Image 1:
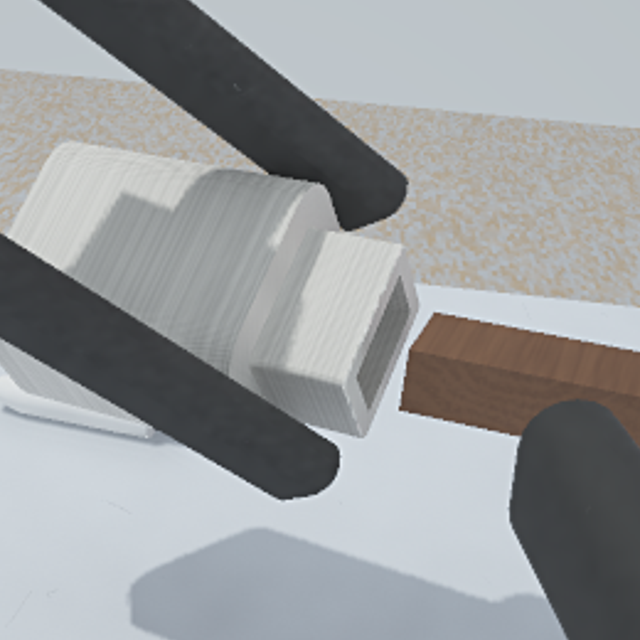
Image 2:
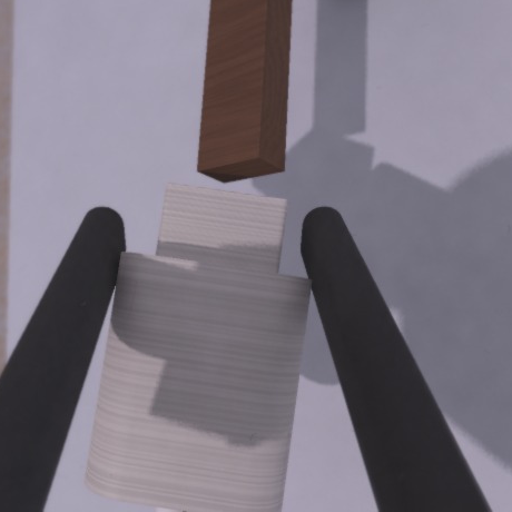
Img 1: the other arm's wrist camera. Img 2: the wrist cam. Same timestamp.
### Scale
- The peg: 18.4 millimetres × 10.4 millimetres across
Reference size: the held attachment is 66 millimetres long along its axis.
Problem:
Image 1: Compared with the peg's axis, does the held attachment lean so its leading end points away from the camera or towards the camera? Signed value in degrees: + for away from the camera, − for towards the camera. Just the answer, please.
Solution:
-7.9
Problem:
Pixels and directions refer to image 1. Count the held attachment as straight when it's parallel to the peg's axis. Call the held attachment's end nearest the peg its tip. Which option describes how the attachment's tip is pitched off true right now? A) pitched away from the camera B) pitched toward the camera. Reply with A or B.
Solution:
B
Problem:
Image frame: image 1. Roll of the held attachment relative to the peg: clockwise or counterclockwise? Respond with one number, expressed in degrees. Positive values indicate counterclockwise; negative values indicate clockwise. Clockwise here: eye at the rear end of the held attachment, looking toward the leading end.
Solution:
-40.4
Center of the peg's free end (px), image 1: [416, 360]
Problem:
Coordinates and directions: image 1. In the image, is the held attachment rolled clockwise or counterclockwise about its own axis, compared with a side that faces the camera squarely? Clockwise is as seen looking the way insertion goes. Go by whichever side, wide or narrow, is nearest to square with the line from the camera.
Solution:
Counterclockwise
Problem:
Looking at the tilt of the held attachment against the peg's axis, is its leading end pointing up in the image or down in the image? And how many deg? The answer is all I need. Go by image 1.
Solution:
0.9° down
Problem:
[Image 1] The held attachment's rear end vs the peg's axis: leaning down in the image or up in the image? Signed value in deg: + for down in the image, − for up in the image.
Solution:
-0.9
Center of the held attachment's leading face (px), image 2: [227, 198]
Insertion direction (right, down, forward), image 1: [0.92, 0.24, -0.32]
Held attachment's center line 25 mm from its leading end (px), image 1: [248, 313]
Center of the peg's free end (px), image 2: [239, 171]
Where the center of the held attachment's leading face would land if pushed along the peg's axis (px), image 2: [228, 173]
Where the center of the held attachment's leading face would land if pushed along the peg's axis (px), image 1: [421, 351]
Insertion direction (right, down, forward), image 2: [0.07, -0.98, 0.19]
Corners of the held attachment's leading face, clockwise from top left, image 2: [166, 181], [289, 199], [279, 212], [174, 196]
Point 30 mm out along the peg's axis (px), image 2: [232, 297]
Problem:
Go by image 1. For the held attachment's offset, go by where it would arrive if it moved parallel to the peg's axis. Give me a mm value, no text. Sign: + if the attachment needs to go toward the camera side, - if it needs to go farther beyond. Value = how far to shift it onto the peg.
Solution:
2.8
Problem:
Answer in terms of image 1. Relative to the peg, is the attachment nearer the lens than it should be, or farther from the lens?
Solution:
Farther
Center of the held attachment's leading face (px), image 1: [384, 343]
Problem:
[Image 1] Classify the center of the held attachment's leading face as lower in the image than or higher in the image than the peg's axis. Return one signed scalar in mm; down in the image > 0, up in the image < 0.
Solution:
-1.5
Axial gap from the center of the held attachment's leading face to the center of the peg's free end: 6.2 mm
